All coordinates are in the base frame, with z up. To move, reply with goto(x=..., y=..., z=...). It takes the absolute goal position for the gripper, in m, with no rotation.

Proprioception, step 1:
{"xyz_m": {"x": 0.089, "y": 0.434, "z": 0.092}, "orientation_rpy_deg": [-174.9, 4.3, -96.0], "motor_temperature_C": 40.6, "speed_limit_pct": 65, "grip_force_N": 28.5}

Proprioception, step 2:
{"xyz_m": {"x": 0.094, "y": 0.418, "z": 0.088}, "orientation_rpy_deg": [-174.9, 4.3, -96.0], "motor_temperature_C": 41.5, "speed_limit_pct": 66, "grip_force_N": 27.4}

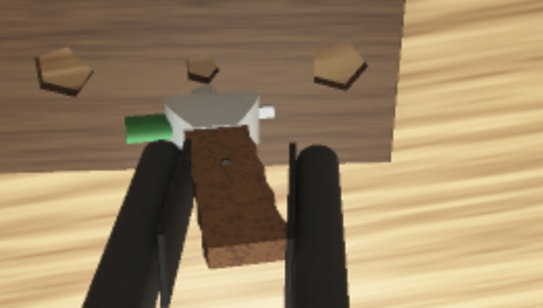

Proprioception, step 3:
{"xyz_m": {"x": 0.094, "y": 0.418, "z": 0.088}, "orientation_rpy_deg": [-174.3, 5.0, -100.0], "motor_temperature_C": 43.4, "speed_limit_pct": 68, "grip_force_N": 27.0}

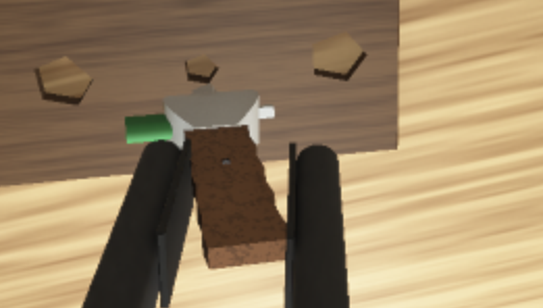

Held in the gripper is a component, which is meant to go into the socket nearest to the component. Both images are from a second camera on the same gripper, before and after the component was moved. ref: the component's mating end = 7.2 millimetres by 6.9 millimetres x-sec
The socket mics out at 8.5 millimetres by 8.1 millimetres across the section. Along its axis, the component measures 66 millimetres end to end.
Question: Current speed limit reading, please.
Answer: 68%
